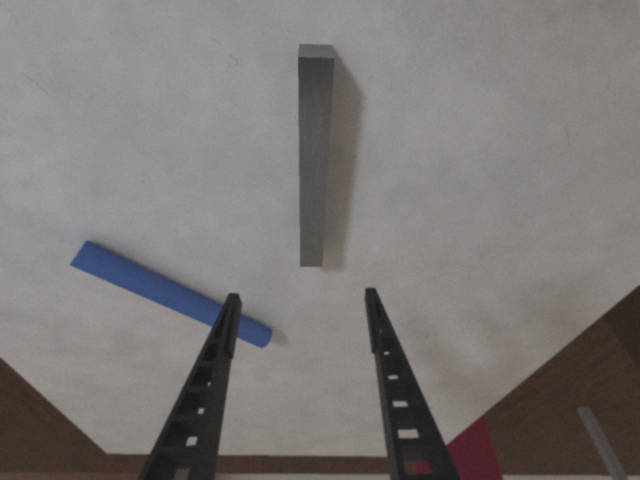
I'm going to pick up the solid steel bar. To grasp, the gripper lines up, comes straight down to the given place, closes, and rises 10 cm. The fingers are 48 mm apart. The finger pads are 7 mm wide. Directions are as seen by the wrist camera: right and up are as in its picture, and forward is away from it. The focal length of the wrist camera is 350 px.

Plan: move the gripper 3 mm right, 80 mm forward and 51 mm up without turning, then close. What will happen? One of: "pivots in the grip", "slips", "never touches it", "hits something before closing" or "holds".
never touches it

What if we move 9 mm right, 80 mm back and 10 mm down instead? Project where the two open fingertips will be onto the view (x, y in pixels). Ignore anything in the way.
[184, 446] and [488, 436]

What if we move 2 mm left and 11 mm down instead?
[235, 328] and [359, 323]

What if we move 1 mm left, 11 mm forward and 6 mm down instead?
[244, 307] and [359, 303]

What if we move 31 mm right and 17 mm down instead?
[320, 342] and [445, 338]
